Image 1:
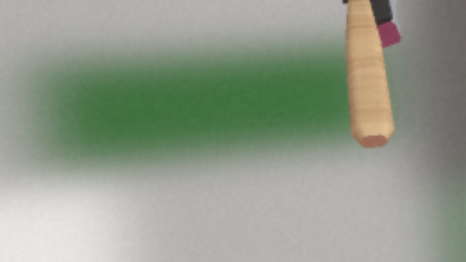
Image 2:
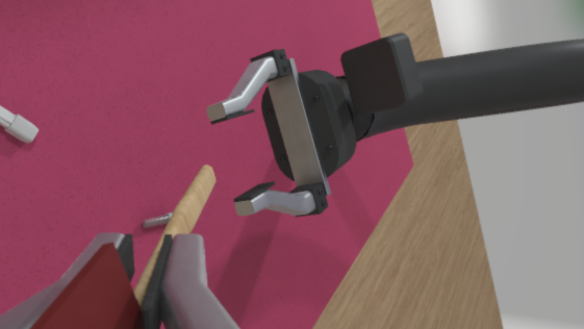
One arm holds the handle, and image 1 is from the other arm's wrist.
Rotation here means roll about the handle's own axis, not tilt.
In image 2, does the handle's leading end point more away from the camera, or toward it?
Away
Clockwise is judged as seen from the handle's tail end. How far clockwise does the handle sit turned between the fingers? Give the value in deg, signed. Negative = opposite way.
-18
